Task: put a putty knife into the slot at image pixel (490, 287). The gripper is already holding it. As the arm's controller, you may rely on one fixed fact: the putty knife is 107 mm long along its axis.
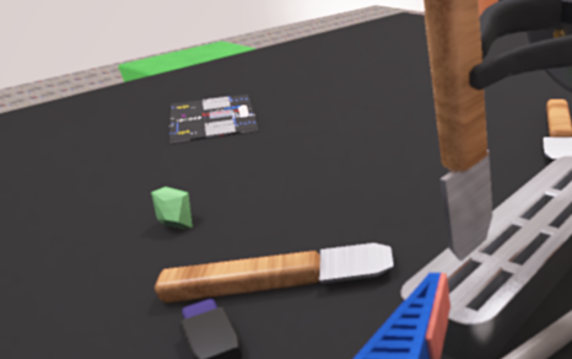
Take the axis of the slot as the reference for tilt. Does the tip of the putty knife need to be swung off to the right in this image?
No.

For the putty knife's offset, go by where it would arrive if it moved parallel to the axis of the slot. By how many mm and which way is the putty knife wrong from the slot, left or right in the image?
6.4 mm left

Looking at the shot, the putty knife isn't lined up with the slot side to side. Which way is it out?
Left

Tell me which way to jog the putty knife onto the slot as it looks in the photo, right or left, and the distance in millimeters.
Right, 6.4 millimeters

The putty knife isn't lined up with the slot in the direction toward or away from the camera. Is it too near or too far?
Too near

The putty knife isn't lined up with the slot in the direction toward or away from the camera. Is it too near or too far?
Too near

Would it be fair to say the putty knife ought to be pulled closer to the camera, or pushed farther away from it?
pushed
